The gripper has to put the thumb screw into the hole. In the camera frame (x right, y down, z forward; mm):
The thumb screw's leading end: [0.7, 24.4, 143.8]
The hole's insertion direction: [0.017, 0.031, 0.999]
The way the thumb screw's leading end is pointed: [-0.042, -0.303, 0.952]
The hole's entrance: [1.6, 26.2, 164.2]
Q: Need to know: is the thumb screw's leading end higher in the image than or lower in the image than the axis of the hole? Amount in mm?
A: 1 mm higher
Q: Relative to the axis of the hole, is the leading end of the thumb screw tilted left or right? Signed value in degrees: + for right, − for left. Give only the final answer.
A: -3
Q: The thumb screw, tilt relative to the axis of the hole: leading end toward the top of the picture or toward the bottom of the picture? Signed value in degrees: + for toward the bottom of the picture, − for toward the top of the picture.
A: -19
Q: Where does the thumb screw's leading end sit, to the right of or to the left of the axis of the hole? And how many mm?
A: 1 mm left
